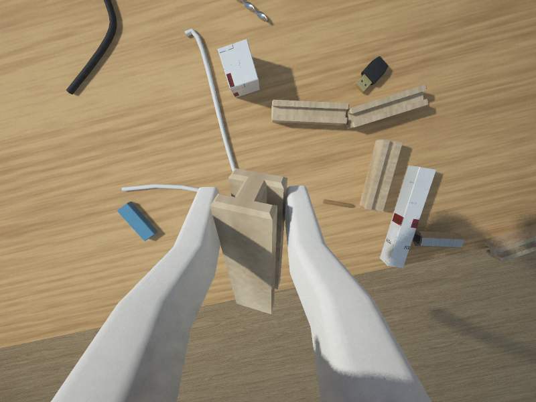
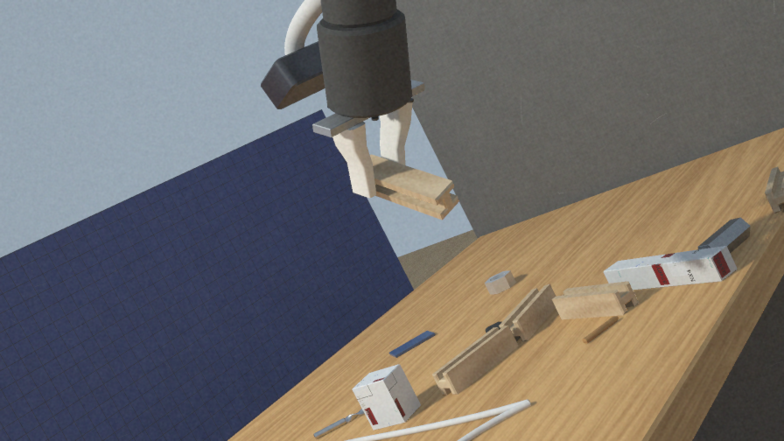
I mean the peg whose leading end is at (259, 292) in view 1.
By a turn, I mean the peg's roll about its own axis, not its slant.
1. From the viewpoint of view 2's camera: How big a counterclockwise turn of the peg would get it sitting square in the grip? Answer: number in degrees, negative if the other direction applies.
-17
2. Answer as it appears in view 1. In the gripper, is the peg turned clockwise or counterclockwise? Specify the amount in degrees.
clockwise, 17°
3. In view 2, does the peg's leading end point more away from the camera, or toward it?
toward
